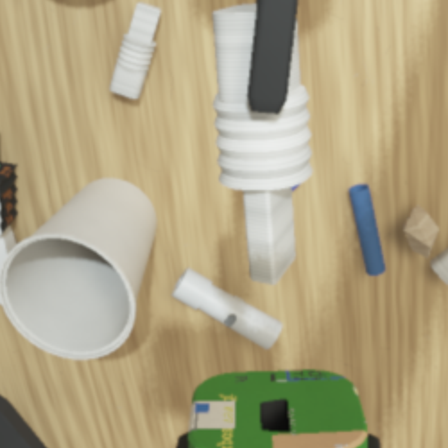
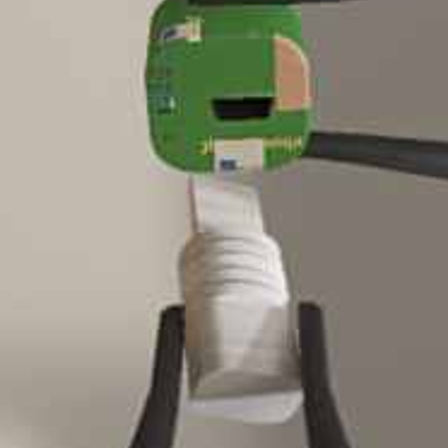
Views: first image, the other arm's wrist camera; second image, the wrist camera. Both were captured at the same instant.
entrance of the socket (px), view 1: [274, 415]
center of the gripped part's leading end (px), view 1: [272, 270]
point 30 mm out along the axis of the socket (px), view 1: [271, 246]
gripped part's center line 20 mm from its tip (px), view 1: [264, 149]
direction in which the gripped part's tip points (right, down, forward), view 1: [0.05, 0.96, 0.26]
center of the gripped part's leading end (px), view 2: [218, 192]
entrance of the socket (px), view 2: [242, 109]
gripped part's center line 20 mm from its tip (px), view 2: [231, 281]
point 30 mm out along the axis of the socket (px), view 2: [247, 214]
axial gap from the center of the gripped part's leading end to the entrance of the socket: 24.5 mm
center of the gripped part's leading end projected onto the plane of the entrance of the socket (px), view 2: [217, 108]
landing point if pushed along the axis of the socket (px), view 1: [275, 402]
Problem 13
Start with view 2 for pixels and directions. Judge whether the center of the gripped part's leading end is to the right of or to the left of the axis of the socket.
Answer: left
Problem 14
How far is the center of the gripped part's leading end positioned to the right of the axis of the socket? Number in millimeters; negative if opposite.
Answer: -4.4
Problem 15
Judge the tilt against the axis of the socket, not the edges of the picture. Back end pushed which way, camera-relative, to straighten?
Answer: Toward the camera.
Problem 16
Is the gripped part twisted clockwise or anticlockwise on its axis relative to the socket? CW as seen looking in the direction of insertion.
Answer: clockwise
